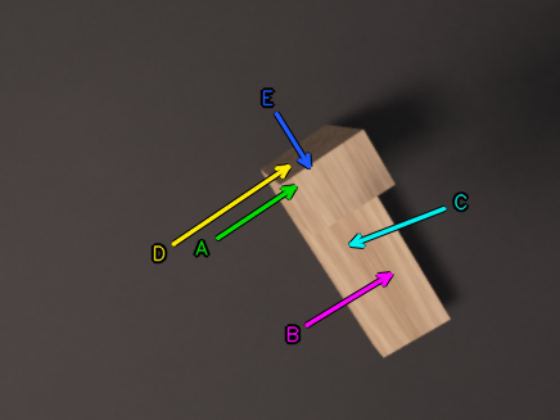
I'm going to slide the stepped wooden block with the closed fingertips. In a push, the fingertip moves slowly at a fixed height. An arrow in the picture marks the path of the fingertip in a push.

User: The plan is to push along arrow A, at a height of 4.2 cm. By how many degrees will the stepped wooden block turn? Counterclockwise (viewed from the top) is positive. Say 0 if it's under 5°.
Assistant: -13
